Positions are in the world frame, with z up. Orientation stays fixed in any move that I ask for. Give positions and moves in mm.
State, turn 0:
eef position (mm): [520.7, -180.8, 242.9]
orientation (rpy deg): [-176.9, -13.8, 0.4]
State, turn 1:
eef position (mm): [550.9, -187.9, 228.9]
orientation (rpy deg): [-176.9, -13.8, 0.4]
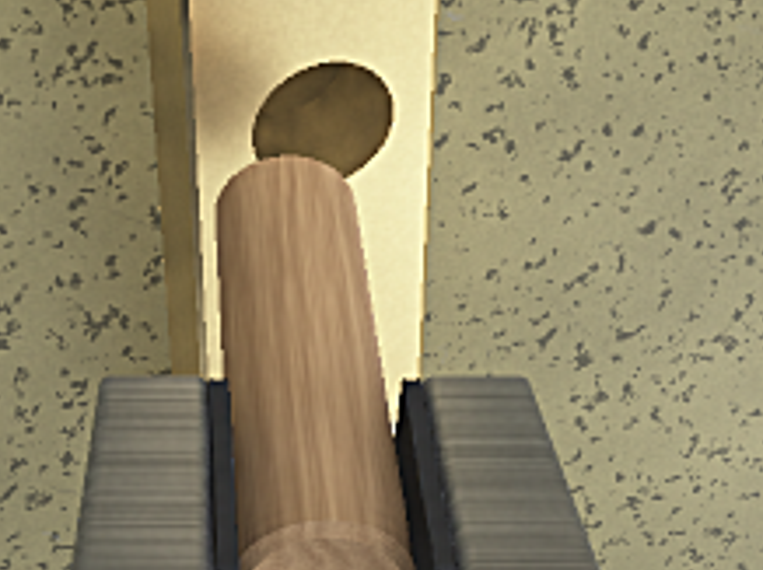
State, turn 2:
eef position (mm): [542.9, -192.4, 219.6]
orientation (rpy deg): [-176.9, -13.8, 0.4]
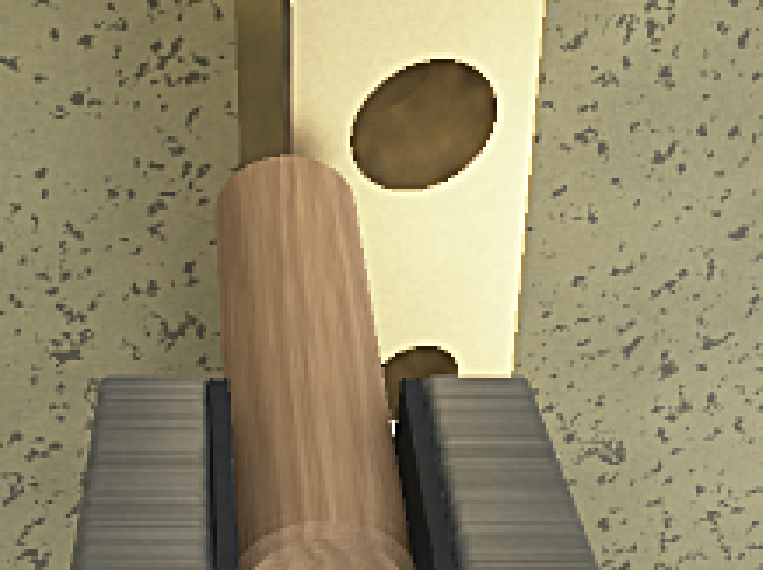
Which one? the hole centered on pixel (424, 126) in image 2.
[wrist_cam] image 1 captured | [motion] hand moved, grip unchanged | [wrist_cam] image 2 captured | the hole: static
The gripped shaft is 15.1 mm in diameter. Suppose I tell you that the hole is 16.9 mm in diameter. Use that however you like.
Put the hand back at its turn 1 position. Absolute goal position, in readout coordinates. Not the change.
[550.9, -187.9, 228.9]
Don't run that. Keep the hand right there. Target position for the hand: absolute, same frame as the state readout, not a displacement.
[542.9, -192.4, 219.6]
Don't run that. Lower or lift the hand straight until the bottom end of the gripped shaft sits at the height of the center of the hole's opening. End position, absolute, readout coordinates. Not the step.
[542.9, -192.4, 217.9]
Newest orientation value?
[-176.9, -13.8, 0.4]
